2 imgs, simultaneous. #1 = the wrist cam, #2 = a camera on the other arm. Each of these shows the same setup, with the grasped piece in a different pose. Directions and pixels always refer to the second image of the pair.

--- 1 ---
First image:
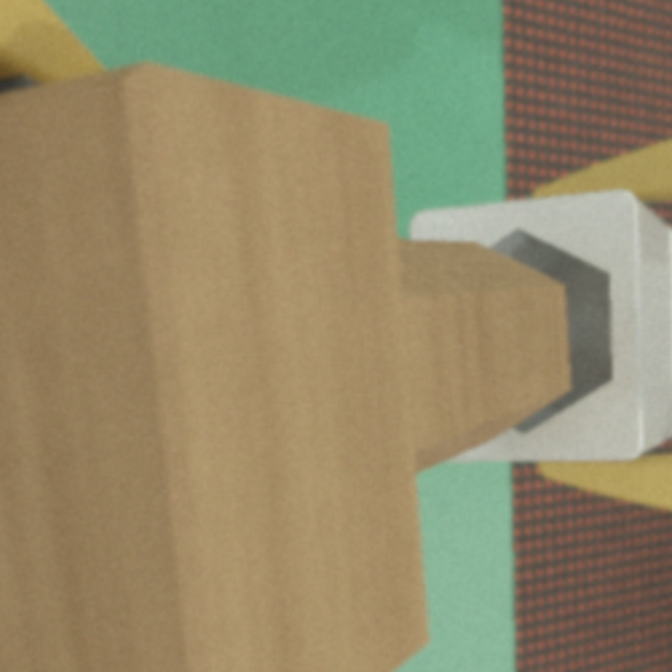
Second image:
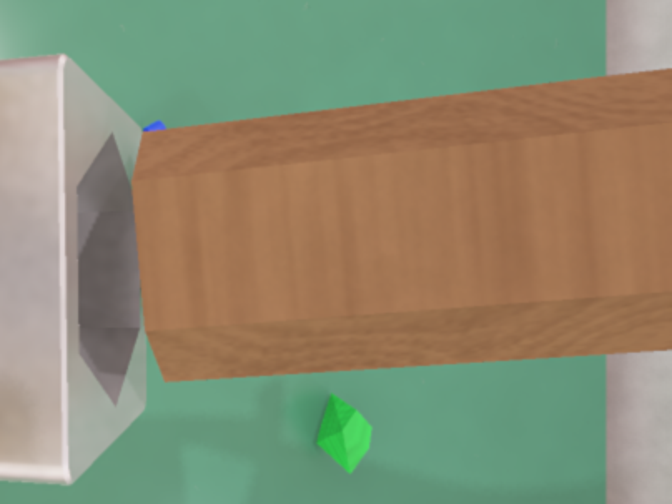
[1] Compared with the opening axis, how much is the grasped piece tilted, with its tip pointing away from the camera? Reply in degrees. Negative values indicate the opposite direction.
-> -4
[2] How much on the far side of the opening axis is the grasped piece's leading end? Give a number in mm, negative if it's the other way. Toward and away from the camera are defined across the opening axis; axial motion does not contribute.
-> 5.3
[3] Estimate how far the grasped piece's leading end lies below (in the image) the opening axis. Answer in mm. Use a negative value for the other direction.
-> -1.5
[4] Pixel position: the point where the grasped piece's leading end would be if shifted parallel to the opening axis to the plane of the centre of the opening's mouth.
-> (124, 257)

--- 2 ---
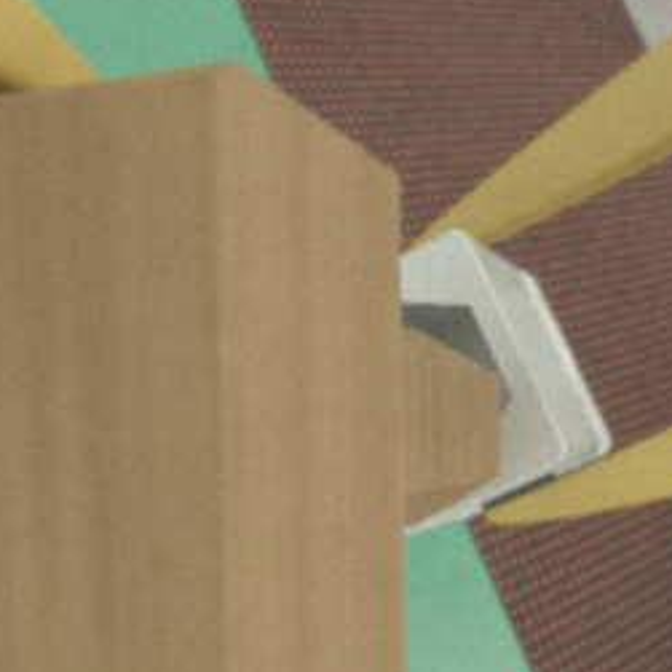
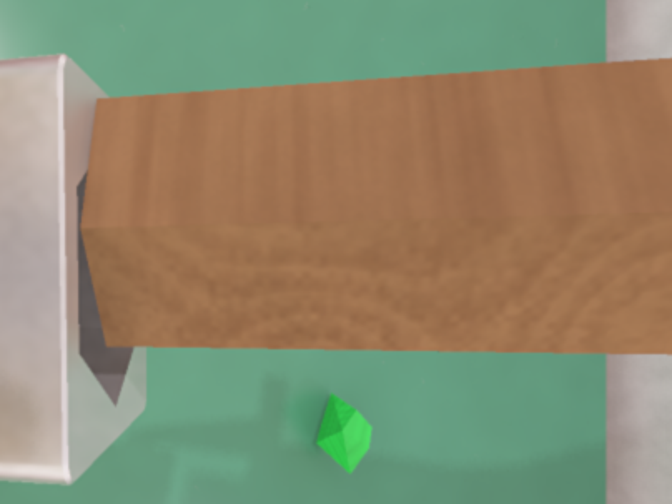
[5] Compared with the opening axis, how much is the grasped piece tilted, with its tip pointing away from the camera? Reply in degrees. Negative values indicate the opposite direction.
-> 0
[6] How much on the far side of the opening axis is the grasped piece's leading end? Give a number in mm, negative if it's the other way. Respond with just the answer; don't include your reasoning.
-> 2.3
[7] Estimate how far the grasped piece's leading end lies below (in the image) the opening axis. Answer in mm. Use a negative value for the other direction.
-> -5.8
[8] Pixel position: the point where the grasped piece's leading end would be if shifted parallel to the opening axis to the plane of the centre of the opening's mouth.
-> (117, 222)

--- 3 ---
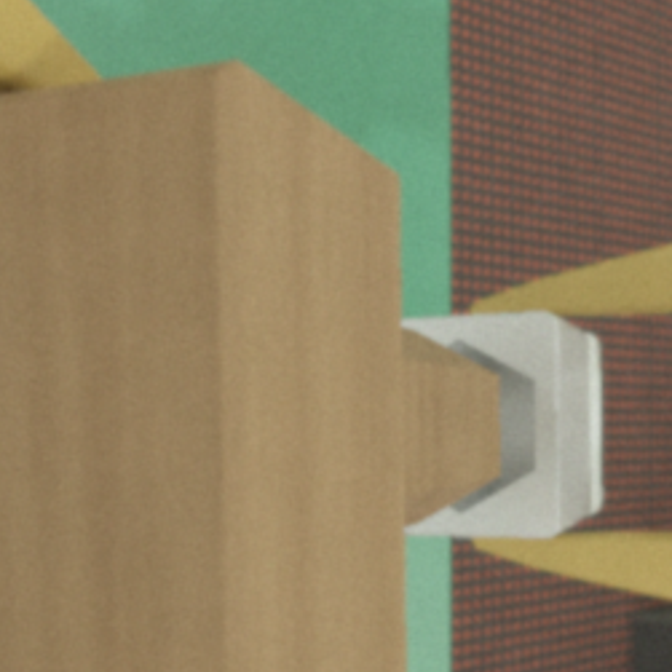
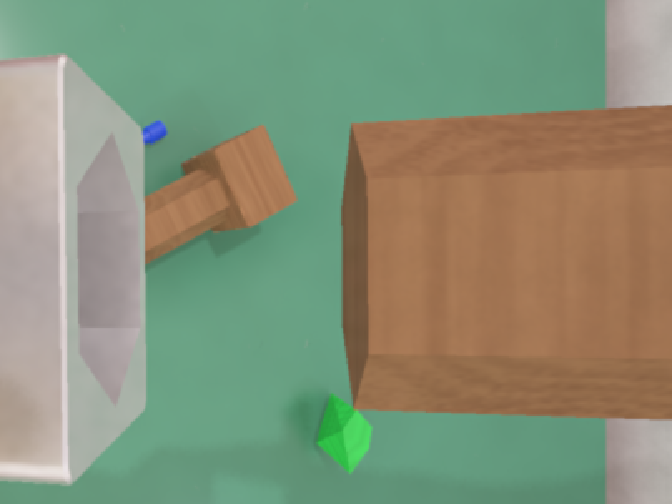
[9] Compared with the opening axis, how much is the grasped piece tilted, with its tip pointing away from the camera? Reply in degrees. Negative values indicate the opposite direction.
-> 0
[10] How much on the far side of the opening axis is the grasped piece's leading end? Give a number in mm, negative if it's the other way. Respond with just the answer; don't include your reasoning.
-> 0.0
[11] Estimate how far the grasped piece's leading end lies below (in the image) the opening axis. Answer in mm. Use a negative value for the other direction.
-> 0.0
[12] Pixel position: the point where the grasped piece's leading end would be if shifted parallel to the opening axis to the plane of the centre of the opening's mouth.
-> (114, 269)
